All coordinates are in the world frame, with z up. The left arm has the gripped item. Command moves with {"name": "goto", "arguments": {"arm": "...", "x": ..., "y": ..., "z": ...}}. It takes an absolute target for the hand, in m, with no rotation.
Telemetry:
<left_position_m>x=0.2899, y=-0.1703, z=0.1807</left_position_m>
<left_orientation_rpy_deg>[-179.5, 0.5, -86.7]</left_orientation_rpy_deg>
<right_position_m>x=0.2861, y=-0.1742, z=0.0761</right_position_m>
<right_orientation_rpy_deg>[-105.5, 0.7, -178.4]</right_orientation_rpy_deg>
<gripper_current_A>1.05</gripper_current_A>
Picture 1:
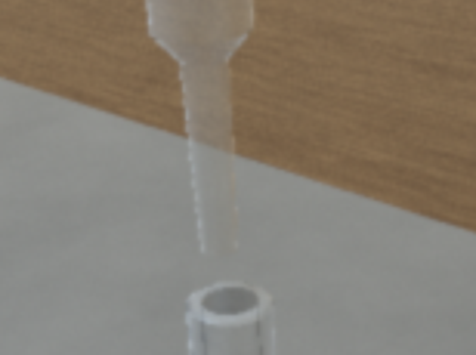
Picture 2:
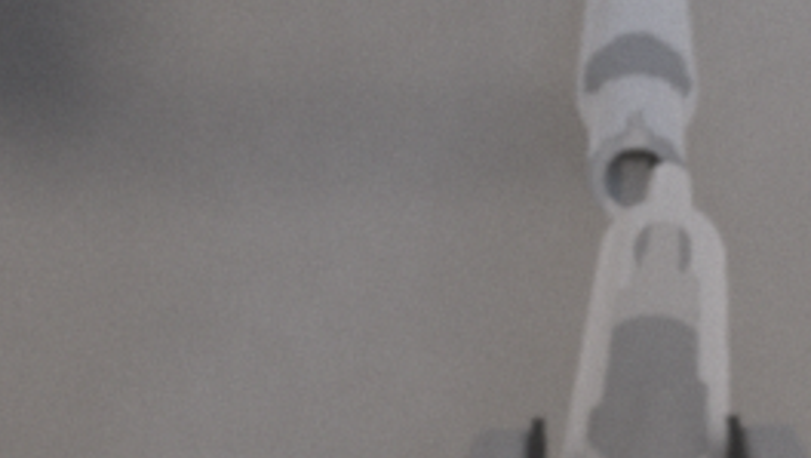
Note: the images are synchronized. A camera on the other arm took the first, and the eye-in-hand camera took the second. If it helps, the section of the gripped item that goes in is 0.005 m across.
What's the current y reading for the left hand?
-0.1703 m

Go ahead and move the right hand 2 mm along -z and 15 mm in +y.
{"name": "goto", "arguments": {"arm": "right", "x": 0.2861, "y": -0.1592, "z": 0.0741}}
